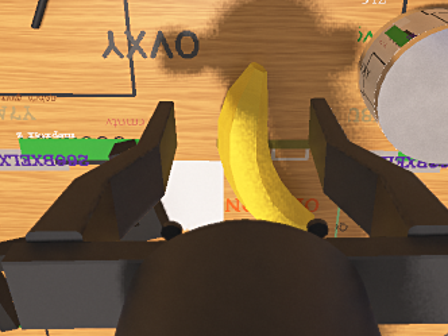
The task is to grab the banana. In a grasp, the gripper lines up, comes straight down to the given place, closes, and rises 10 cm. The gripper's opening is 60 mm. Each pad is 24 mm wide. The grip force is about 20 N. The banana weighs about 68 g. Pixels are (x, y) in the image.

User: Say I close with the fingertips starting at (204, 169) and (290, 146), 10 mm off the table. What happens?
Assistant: It's held firmly, and lifts cleanly.
